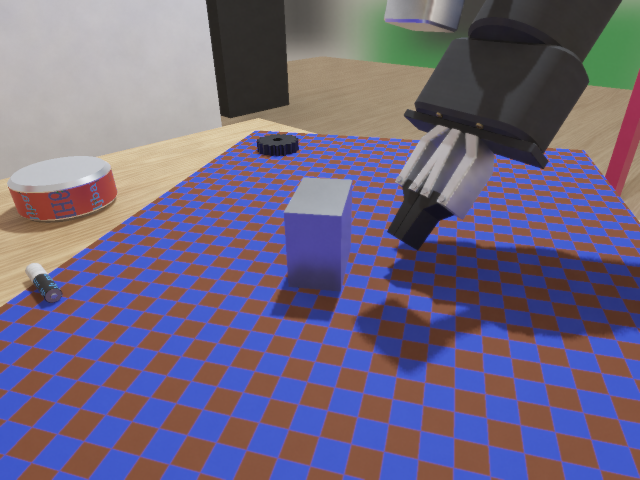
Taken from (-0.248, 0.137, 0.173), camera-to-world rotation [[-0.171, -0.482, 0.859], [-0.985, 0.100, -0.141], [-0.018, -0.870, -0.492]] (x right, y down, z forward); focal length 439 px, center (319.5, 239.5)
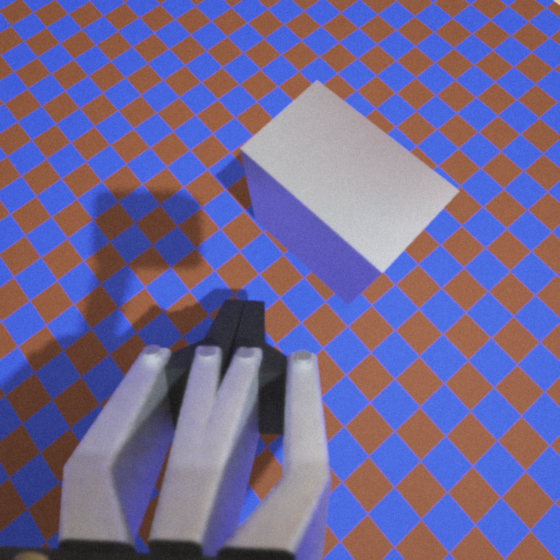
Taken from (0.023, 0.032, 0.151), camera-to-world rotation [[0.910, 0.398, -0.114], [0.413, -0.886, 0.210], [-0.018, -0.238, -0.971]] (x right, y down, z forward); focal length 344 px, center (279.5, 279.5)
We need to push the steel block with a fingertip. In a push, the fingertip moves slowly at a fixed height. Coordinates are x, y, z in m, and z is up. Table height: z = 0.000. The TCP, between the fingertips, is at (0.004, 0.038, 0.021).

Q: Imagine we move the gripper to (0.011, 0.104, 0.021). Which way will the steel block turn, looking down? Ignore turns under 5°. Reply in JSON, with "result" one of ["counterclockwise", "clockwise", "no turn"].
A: {"result": "clockwise"}

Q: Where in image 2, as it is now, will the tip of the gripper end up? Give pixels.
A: (328, 187)

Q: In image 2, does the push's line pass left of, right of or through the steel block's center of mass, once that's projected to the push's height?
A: Left of it

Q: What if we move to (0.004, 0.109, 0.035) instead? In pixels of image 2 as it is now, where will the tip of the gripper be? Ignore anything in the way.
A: (322, 152)
